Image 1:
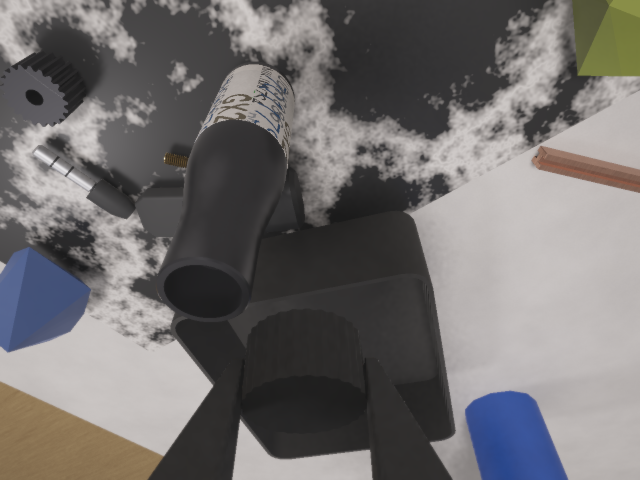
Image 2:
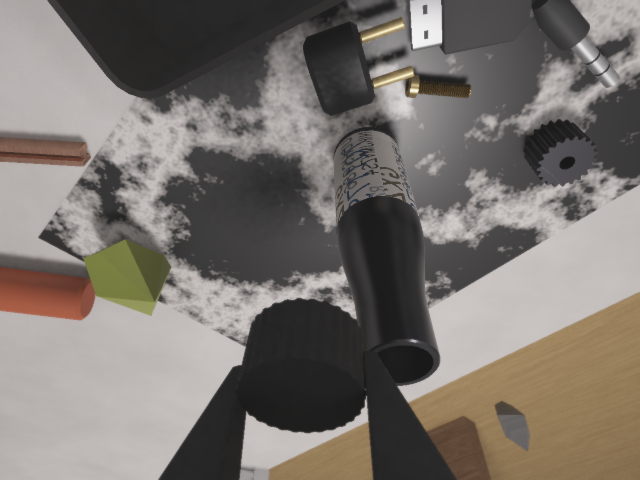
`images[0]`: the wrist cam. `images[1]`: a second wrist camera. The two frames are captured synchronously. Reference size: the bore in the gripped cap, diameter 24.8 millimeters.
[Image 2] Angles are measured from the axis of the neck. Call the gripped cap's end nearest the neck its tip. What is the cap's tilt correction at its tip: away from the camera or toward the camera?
The tip needs 3° toward the camera.
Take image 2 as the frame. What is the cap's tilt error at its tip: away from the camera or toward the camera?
The tip is off by 3° away from the camera.
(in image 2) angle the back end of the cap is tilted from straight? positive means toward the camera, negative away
+3°
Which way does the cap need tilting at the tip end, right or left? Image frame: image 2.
Left
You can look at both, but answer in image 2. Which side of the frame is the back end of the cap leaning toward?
Left
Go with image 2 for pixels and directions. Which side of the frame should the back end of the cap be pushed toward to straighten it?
Right
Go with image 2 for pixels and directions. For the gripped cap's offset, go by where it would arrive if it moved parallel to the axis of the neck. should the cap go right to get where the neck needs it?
yes
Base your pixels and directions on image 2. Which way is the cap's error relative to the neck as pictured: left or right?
Left
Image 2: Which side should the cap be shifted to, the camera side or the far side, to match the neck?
The far side, 16.2 mm.
